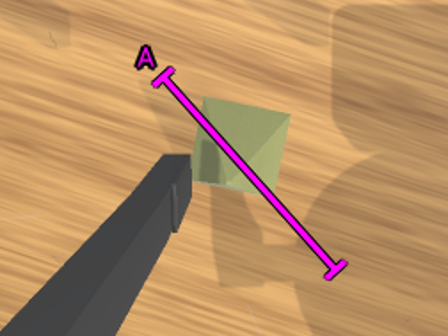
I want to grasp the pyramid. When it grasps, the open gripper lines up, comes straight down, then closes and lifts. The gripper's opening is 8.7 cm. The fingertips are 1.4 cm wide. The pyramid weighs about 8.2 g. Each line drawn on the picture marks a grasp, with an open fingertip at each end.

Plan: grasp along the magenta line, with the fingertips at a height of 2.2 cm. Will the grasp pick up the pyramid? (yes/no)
no
